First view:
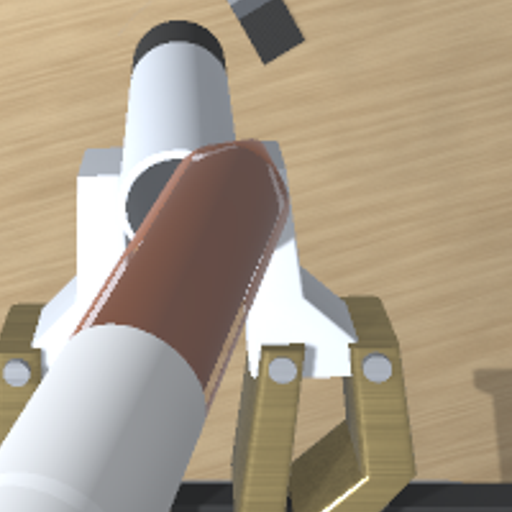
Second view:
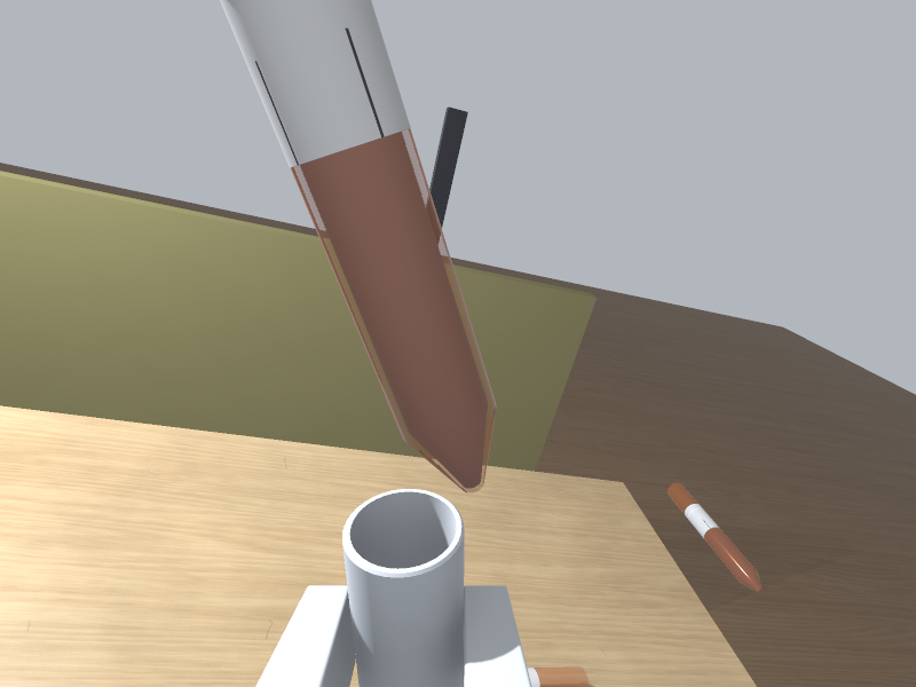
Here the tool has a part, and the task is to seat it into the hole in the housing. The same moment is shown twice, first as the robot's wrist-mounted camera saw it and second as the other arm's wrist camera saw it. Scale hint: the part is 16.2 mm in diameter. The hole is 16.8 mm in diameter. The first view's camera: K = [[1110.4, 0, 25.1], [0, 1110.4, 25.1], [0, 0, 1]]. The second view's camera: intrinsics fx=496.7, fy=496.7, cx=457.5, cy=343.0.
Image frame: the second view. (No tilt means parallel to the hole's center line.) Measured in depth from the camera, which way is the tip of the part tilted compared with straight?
Away from the camera
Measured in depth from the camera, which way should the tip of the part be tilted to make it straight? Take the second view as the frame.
Toward the camera
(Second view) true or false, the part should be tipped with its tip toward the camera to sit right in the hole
true
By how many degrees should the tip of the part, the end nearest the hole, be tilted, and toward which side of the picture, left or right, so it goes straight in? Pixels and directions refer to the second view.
16.7° to the left
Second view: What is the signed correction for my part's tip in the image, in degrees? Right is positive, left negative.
-16.7°
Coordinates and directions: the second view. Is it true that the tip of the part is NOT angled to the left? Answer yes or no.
yes
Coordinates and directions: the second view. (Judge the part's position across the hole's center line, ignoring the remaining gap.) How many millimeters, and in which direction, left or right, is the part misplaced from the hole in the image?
11.6 mm, right
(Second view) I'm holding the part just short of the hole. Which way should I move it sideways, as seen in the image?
Left.
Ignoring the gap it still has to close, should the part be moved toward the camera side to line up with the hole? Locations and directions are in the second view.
Yes
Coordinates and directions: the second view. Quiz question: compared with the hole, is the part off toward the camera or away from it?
Away from it
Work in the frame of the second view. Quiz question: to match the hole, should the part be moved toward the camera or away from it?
Toward it
